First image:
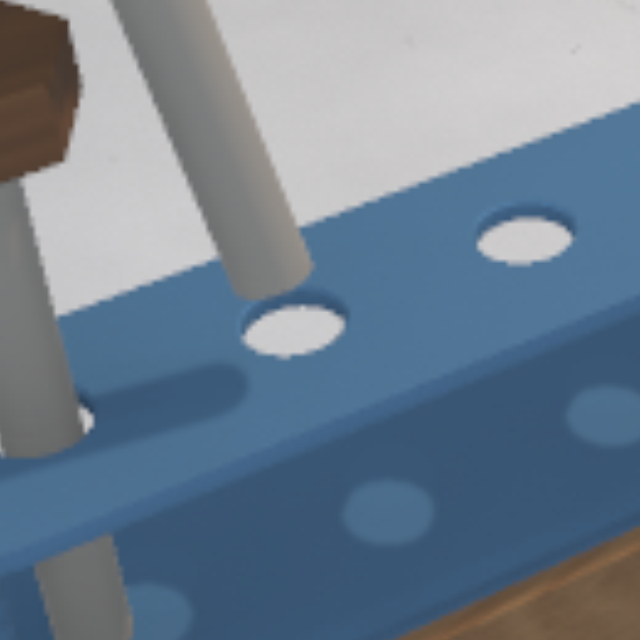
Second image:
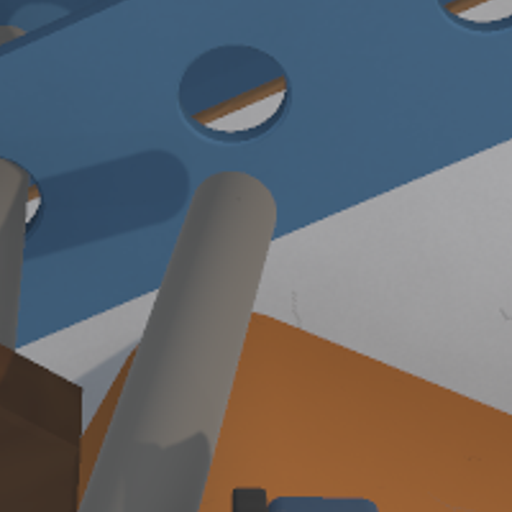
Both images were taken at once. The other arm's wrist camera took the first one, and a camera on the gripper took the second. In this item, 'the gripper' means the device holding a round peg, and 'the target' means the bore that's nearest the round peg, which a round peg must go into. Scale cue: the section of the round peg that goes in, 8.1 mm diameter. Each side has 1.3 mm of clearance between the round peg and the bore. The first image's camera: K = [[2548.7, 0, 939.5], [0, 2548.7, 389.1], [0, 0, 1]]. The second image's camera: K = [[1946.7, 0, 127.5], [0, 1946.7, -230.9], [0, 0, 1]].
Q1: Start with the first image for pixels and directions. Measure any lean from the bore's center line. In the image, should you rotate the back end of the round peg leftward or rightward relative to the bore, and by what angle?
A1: Rightward, 11°

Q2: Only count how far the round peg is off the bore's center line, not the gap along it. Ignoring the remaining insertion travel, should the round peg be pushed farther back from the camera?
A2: Yes.

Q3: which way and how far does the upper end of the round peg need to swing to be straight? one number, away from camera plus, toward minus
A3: -8°

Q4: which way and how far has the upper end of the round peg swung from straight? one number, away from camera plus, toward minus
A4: +8°

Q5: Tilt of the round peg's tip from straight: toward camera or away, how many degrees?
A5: Toward, 8°

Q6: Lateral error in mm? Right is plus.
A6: -1 mm

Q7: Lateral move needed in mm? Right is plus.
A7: 1 mm

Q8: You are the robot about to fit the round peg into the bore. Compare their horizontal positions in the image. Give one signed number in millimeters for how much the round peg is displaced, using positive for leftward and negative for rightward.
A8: +1 mm
